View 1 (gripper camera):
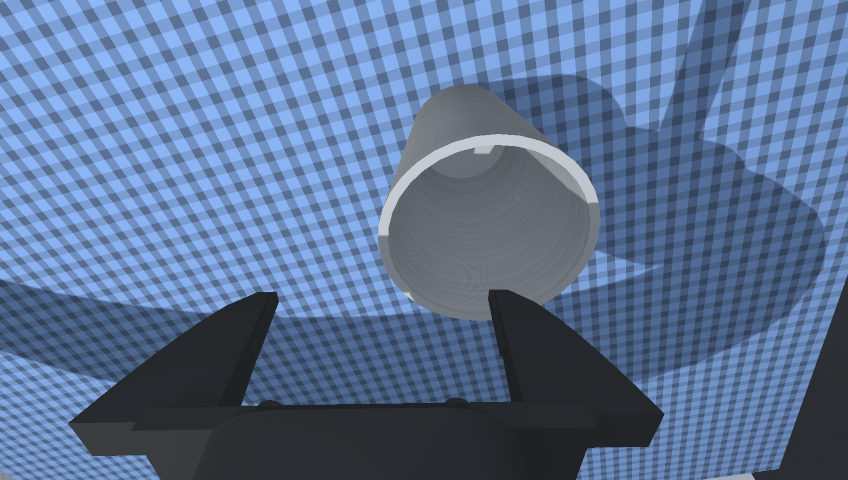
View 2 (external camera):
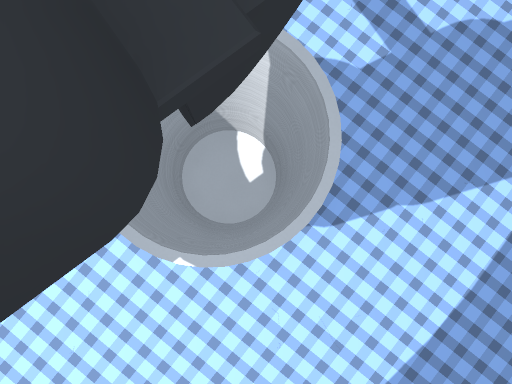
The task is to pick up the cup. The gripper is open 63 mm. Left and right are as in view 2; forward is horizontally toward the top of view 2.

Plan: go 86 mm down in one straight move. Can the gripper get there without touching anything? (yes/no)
no
